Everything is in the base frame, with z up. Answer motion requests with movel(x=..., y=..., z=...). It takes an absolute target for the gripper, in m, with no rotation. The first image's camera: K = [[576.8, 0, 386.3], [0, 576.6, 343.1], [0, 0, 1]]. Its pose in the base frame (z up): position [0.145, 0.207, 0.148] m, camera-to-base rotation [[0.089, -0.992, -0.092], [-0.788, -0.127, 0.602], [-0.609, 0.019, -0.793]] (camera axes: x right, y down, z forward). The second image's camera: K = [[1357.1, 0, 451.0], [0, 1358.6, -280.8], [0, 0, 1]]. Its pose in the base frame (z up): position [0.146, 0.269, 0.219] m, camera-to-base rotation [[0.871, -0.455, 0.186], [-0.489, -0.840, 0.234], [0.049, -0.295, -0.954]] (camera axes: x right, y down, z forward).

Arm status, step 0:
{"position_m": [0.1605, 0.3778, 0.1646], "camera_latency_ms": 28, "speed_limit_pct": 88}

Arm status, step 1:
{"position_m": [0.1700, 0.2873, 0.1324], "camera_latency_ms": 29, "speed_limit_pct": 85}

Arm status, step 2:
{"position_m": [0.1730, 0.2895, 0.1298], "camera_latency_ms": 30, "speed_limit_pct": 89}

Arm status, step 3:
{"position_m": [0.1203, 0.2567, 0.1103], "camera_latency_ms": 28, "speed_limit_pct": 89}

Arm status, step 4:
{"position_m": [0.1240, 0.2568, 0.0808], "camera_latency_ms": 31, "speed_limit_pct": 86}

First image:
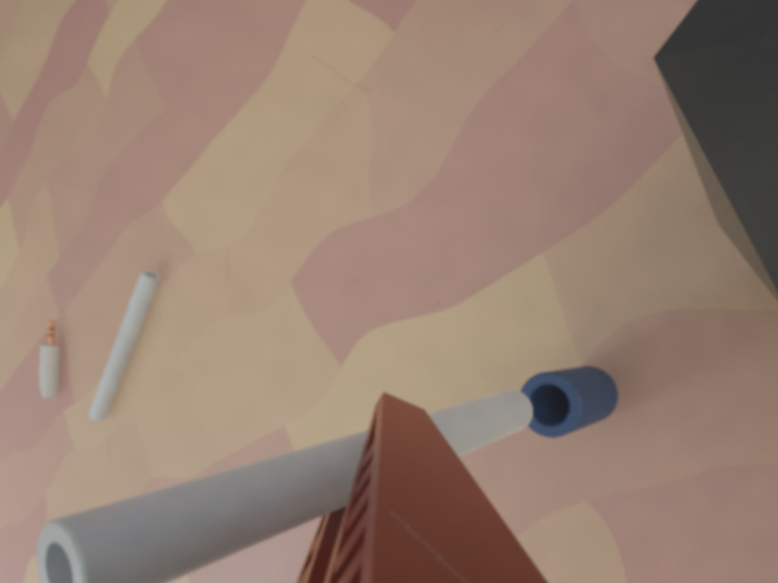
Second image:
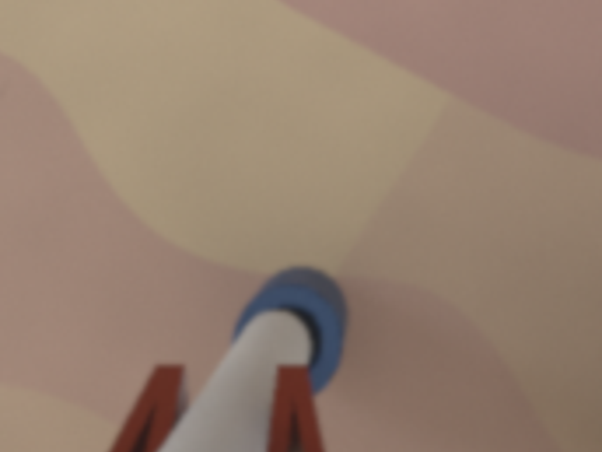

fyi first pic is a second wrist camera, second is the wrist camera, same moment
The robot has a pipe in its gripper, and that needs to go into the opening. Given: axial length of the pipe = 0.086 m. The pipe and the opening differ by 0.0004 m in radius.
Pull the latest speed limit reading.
86%

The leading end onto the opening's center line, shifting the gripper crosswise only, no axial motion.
movel(x=0.1238, y=0.2552, z=0.0808)

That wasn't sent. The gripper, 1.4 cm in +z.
movel(x=0.1240, y=0.2568, z=0.0948)

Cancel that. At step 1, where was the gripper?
[0.1700, 0.2873, 0.1324]
